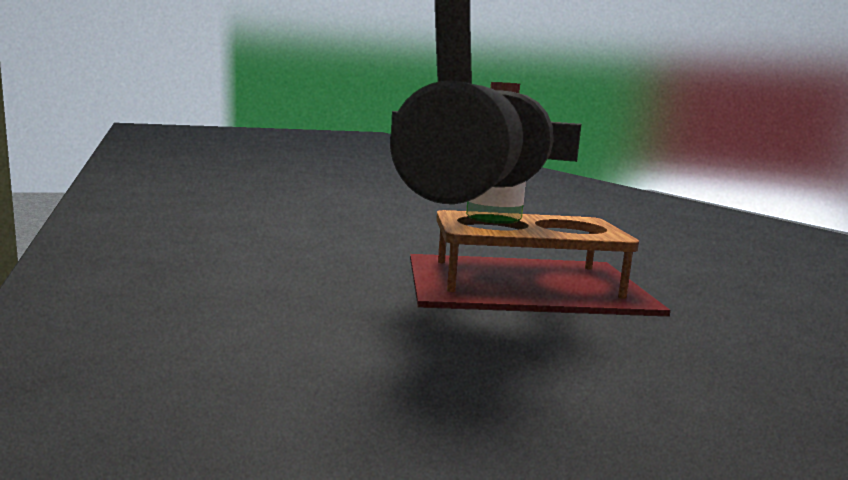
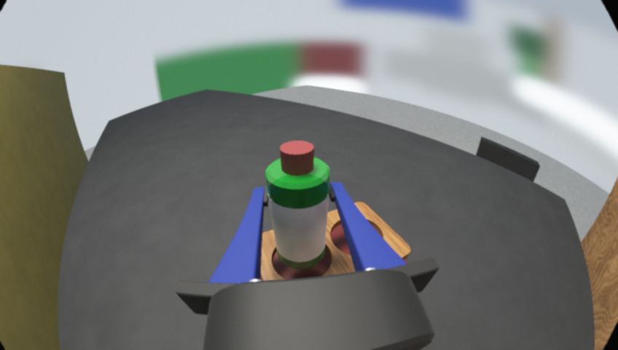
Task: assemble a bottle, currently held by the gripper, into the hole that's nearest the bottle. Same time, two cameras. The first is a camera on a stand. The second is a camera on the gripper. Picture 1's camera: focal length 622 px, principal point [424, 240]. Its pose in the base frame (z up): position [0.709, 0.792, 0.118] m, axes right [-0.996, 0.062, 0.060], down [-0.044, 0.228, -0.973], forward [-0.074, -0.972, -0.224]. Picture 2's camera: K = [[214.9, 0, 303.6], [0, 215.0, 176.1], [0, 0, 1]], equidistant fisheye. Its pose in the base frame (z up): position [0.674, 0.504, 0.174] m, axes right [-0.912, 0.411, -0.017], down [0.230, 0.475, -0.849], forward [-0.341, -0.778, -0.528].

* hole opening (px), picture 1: [492, 222]
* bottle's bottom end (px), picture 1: [493, 218]
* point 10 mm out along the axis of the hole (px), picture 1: [494, 206]
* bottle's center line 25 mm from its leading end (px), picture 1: [497, 179]
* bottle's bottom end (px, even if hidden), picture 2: [300, 251]
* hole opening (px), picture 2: [301, 256]
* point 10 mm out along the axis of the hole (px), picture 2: [301, 248]
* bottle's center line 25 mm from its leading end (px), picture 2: [299, 228]
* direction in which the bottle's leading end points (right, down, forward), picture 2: [0.02, 0.85, 0.53]
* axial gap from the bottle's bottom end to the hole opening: 2 mm
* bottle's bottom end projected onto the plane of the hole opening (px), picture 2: [300, 252]
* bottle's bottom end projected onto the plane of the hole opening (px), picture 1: [493, 221]
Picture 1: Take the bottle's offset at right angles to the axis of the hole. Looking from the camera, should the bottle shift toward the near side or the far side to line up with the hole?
Near side
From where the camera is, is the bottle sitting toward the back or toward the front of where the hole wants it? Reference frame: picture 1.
back
